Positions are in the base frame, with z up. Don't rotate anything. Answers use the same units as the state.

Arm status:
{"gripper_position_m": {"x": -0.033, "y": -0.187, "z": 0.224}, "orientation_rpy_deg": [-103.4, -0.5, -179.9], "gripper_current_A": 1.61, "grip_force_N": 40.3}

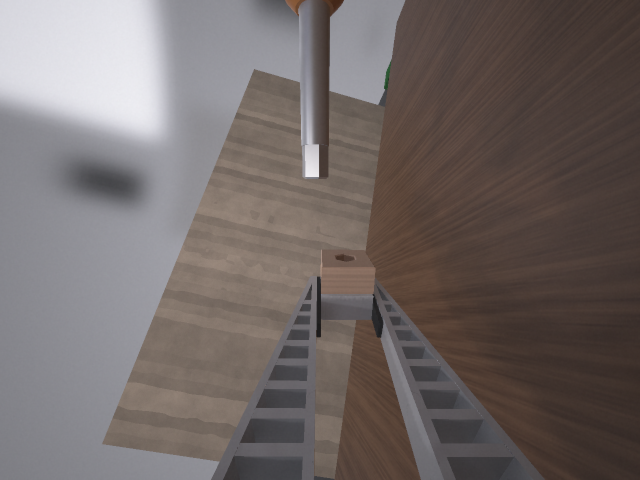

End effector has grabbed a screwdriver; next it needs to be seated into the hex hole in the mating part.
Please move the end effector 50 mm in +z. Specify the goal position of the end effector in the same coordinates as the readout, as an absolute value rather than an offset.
{"x": -0.033, "y": -0.187, "z": 0.274}
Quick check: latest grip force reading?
40.3 N
